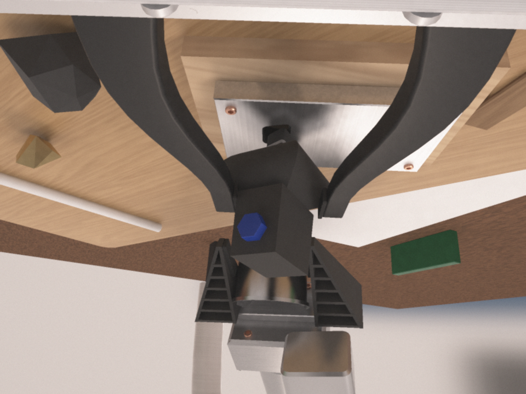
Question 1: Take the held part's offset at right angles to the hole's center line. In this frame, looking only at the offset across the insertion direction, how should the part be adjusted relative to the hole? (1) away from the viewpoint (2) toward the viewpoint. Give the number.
2

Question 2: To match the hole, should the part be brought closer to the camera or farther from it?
Closer

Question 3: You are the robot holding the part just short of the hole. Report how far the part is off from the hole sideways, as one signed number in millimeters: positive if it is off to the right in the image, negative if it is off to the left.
+2.9 mm

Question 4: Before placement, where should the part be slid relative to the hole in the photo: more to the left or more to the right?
It should be slid more to the left.

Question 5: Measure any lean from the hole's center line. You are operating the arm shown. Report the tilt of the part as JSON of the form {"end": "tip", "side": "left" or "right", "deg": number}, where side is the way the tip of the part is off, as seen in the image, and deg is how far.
{"end": "tip", "side": "right", "deg": 3}

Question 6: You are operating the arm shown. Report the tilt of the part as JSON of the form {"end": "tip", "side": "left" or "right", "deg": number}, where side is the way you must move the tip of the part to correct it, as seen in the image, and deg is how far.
{"end": "tip", "side": "left", "deg": 3}

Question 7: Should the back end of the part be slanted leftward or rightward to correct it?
It should be slanted rightward.

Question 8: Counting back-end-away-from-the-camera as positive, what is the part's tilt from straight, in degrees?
-5 degrees

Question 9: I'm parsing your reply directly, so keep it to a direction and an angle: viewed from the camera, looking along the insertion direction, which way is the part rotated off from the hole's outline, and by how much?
counterclockwise 29°

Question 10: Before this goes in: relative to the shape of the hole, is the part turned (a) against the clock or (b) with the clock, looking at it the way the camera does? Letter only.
a
